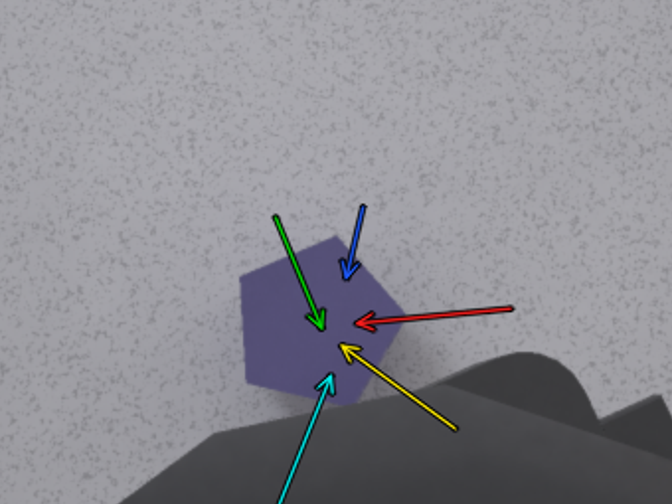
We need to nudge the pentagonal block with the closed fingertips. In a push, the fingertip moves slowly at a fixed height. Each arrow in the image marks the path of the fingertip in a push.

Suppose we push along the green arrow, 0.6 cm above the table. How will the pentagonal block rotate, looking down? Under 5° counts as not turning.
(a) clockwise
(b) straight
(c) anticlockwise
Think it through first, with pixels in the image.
The push goes from (275, 217) to (321, 327).
In the image, it goes mostly down.
The center of mass is at (320, 326). Projected to the push's height, it's at (323, 329).
The push's line passes through the center of mass.
Pushing down, through the center of mass, slides it with almost no turn.
Answer: b
